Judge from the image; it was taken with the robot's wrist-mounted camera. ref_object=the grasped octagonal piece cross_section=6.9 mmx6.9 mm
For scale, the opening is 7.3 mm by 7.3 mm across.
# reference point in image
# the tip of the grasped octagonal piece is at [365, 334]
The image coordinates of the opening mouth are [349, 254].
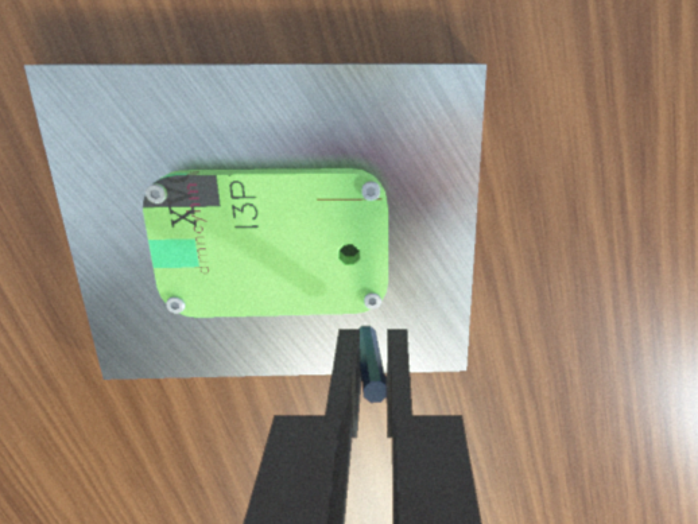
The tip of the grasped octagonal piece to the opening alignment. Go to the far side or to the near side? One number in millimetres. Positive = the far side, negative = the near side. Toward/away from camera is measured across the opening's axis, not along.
-25

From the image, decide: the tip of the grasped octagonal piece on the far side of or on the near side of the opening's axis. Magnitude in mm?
25 mm to the far side

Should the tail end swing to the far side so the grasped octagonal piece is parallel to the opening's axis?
yes

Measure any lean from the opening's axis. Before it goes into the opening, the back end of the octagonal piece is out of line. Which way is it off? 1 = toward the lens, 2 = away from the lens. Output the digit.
1

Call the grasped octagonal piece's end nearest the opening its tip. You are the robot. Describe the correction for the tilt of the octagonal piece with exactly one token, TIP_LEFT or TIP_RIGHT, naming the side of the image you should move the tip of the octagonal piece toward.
TIP_RIGHT
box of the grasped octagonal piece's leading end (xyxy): [355, 324, 376, 343]
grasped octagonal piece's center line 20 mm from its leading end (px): [370, 361]
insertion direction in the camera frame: [-0.04, -0.41, 0.91]
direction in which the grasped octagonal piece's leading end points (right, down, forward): [-0.11, -0.34, 0.93]
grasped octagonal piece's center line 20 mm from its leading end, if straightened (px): [366, 365]
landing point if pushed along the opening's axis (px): [365, 319]
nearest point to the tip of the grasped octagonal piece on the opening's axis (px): [348, 266]
